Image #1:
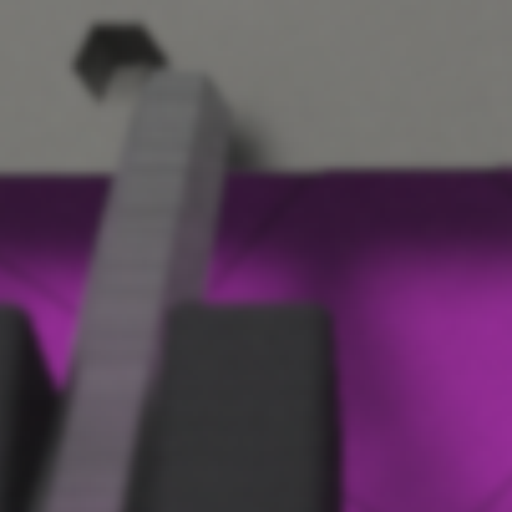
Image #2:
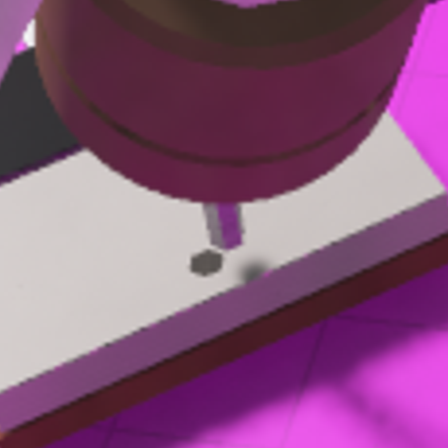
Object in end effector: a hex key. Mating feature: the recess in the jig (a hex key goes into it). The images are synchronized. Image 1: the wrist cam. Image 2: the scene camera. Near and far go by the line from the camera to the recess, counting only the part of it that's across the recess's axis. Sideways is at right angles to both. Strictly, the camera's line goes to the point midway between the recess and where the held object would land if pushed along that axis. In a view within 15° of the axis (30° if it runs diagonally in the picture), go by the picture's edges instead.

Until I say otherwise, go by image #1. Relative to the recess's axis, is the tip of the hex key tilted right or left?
Left
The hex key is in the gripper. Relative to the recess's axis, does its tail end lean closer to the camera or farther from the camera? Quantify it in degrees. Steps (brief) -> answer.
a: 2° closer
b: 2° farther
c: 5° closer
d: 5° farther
If it were straight, the hex key would be seen about 24° from end-on
It's seen about 29° from end-on
Its tail end leans 29 - 24 = 5° farther from the camera, so its tip points closer to the camera
Answer: d
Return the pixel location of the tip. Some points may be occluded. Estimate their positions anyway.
(183, 107)
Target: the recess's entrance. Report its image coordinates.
(121, 66)
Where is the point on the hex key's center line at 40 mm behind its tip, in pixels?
(124, 390)
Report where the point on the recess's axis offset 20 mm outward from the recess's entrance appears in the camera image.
(85, 160)
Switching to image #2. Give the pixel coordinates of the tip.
(228, 238)
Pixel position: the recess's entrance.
(206, 263)
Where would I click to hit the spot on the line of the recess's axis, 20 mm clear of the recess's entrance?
(191, 203)
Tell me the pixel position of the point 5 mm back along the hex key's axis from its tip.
(225, 225)
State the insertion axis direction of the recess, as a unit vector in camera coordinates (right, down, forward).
[0.18, 0.73, 0.66]
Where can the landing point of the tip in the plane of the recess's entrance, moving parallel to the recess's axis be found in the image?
(232, 256)
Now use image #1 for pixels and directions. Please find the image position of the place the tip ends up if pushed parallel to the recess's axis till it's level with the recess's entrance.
(190, 81)
